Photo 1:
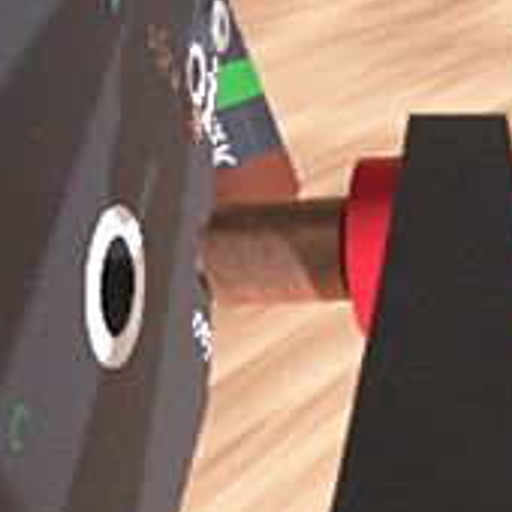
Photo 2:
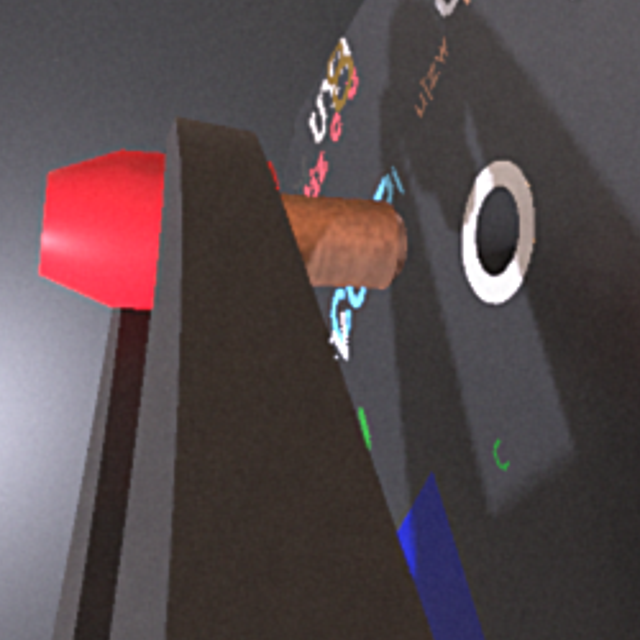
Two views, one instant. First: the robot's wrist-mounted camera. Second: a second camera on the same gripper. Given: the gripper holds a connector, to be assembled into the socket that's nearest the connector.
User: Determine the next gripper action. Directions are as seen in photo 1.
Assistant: Swing the connector's tail end 4° away from the camera, pivoting on its leading end. Shift the connector 2.5 mm down in the image and 3.5 mm away from the camera. Then slide it straight in.
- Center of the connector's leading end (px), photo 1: (207, 255)
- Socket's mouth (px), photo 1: (117, 285)
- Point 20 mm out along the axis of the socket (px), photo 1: (337, 280)
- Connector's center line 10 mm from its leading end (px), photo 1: (320, 249)
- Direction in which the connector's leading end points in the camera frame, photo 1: [-0.99, 0.07, 0.11]
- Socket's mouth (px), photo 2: (496, 230)
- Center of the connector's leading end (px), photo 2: (395, 245)
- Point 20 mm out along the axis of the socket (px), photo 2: (307, 206)
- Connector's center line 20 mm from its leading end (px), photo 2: (203, 233)
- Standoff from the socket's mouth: 9.2 mm
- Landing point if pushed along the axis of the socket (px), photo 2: (478, 255)
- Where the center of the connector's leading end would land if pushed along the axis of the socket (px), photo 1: (103, 257)
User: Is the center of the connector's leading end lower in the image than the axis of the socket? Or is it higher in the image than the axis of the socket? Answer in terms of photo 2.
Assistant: Lower
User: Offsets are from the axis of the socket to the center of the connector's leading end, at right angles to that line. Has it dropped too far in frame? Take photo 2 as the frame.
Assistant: Yes
